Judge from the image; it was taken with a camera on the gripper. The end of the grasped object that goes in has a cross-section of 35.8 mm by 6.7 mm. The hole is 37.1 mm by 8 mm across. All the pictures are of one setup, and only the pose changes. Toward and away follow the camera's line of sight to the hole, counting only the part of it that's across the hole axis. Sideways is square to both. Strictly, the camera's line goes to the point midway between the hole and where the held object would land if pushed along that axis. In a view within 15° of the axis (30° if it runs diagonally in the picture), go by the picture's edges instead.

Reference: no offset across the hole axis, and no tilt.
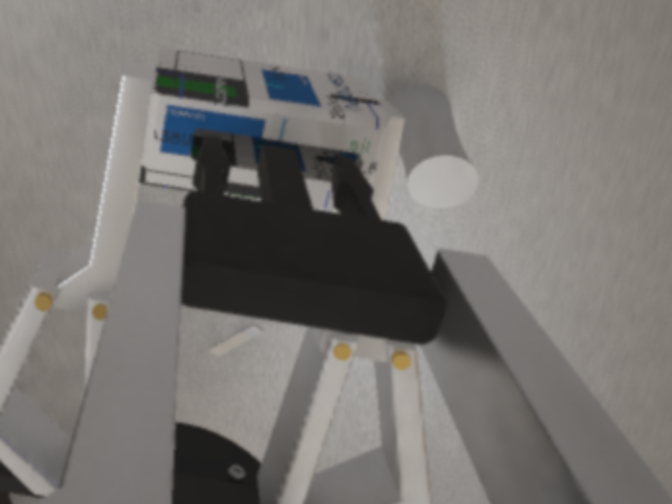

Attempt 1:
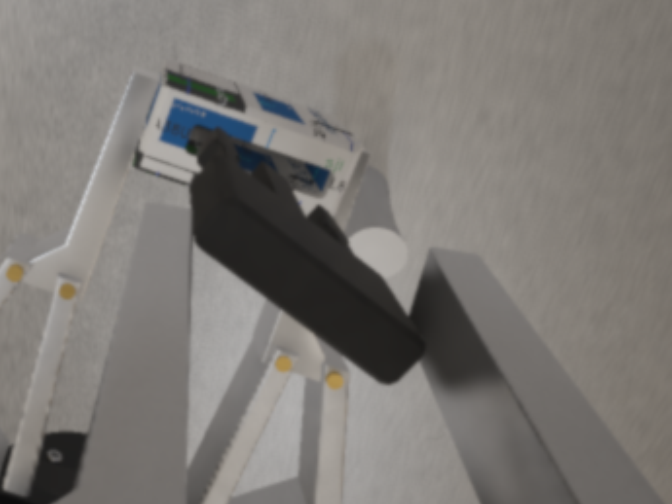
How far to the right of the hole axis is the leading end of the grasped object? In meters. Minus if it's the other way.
-0.0005

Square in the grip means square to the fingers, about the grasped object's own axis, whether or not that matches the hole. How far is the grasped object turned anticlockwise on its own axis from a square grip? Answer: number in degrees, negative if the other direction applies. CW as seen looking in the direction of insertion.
-30

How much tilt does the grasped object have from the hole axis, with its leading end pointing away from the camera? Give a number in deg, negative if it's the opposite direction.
0

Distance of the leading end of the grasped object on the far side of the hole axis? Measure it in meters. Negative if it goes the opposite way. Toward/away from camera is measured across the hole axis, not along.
-0.0021

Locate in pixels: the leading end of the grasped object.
[264, 180]

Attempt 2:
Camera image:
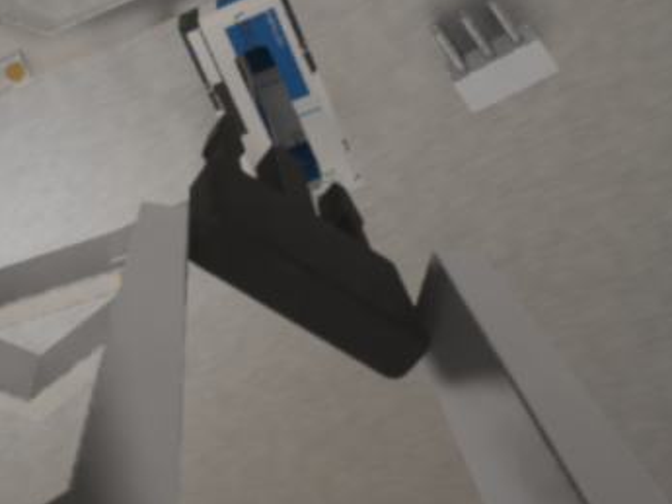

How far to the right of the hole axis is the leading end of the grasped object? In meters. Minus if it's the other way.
-0.0031

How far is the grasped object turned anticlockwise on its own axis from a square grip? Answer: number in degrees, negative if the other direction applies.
-24

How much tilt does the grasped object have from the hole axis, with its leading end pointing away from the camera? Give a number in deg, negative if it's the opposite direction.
1

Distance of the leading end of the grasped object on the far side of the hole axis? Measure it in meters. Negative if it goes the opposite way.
0.0056

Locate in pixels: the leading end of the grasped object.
[277, 162]

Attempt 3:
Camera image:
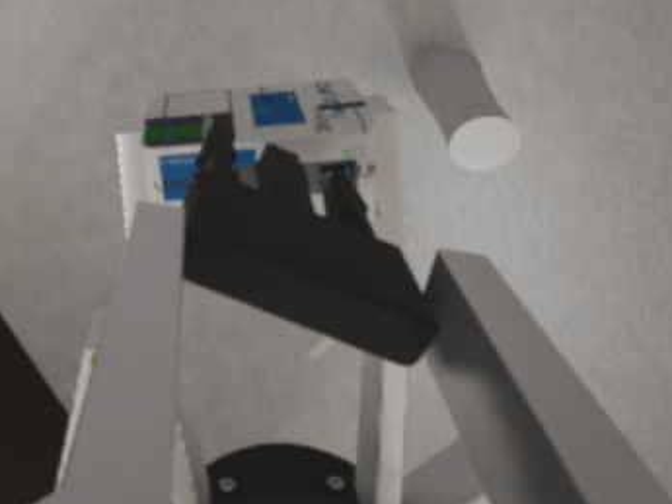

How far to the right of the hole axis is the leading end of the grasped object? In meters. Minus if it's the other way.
0.0013

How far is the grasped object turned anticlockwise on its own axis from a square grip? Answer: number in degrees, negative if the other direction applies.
-15

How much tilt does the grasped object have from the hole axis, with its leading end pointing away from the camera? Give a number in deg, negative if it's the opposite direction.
0

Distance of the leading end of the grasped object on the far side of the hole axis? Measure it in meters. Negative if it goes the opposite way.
-0.0064

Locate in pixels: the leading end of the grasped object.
[275, 160]

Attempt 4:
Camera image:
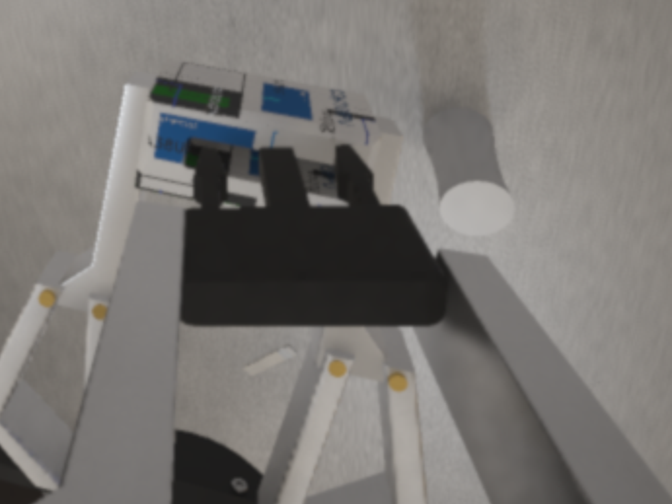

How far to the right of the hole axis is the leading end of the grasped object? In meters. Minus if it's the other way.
0.0023

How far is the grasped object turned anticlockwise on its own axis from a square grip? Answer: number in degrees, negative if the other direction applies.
11

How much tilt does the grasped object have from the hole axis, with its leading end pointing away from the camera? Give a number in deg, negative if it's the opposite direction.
-2

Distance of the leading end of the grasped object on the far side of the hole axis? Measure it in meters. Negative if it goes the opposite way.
-0.0035

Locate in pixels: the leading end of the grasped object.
[275, 160]

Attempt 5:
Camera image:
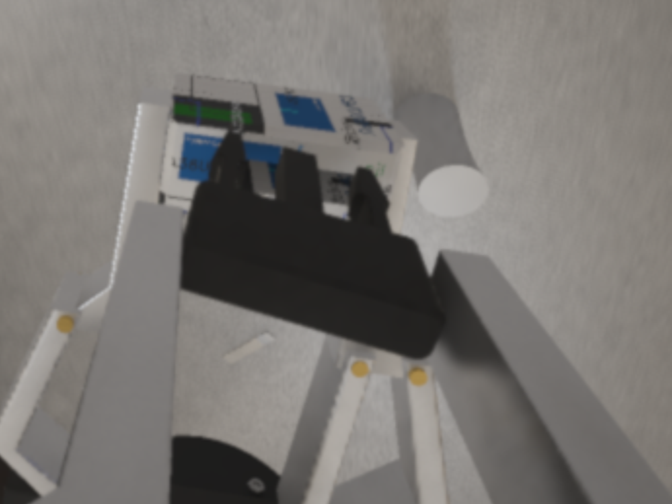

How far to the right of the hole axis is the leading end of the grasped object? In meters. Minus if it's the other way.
0.0020

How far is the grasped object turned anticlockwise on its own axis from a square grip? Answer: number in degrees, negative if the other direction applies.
-5

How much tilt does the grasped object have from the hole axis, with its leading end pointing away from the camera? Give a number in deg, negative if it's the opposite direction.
2

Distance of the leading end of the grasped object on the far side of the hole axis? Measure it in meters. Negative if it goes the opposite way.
-0.0059

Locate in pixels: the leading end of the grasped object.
[295, 163]

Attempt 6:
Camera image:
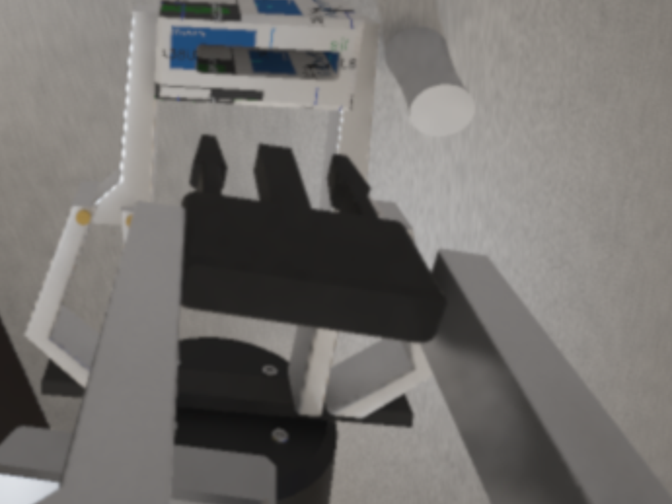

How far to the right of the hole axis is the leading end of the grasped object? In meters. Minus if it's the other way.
-0.0048

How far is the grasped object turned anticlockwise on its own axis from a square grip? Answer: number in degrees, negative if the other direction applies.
0

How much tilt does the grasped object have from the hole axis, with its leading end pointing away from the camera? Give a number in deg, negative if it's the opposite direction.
-1

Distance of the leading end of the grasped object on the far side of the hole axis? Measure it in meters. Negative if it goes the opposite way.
0.0110

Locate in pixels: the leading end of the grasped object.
[271, 158]

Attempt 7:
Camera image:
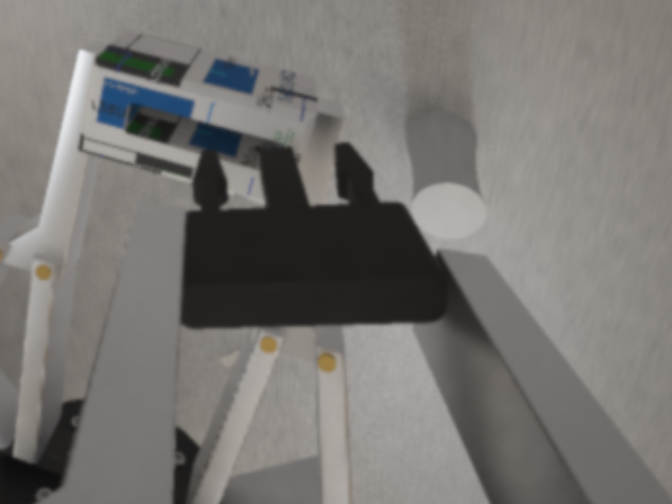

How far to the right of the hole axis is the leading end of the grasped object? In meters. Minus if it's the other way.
0.0168

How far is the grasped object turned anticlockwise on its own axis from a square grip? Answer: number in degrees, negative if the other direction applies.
13

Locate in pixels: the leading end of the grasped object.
[275, 160]
